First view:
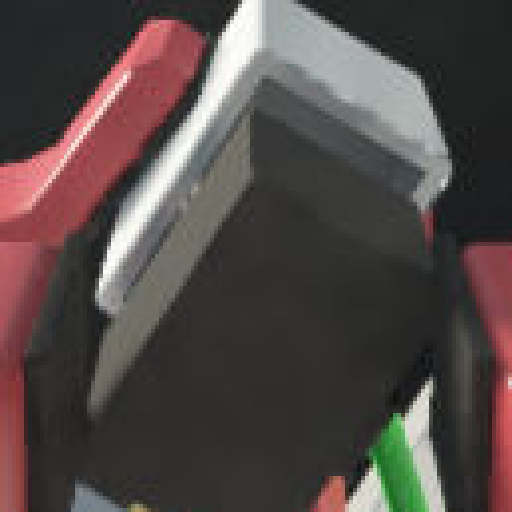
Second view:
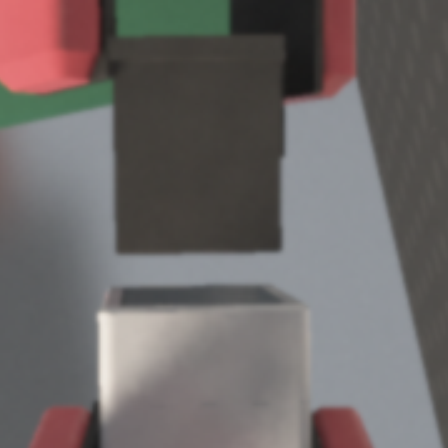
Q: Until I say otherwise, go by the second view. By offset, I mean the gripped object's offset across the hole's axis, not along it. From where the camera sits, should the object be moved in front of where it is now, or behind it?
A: behind
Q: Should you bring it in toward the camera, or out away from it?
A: Out away from it
